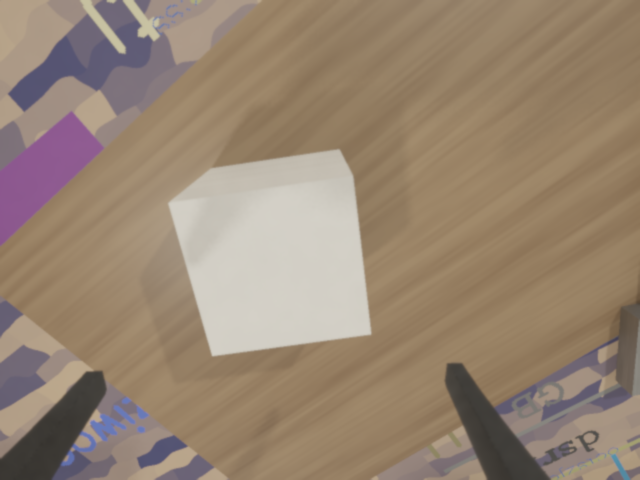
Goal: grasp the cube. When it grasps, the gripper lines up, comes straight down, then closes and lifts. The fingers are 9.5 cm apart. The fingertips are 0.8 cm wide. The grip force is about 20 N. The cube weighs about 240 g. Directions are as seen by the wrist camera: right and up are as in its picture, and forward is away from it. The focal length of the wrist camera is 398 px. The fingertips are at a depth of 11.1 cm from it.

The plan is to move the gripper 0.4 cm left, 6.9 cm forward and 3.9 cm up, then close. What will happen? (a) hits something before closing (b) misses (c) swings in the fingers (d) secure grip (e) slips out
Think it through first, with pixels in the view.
Open fingertips: [178, 238] and [388, 235]
Their height above the table: 3.0 cm
Way in: clear.
The fingers overlap it by 3.5 cm from their tips.
Width at the pads: 6.5 cm
Once gripped, the pads press on it about 5° from head-on.
Weight: about 240 g
Center of mass: [282, 242], 0.3 cm horizontally from the middle of where it's gripped
The pads can hold that.
Answer: d
